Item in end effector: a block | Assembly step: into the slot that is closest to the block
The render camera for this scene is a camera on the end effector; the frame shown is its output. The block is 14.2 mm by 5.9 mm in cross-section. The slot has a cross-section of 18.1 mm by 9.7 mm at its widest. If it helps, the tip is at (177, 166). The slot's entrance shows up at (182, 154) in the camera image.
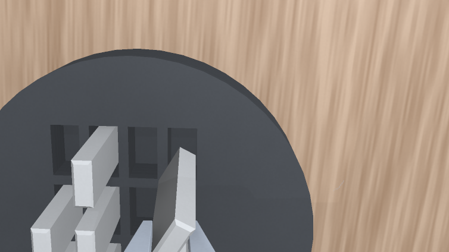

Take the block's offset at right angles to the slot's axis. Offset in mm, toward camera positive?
-3.8 mm

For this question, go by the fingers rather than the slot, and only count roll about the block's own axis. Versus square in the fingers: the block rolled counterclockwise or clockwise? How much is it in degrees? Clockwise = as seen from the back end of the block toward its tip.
clockwise, 29°

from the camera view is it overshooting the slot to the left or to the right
to the left

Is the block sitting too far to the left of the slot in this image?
Yes

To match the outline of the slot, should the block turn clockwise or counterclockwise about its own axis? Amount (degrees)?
counterclockwise, 30°

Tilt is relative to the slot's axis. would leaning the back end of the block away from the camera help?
no

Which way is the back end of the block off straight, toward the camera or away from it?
Away from the camera, by 6°.

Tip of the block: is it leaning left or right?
Left.

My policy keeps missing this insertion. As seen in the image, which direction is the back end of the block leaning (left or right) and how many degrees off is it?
Right, 4 degrees
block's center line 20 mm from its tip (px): (174, 200)
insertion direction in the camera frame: [0.09, -0.22, 0.97]
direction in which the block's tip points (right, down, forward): [0.05, -0.34, 0.94]
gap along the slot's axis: 1.9 mm
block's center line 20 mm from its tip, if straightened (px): (171, 193)
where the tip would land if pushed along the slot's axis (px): (177, 164)
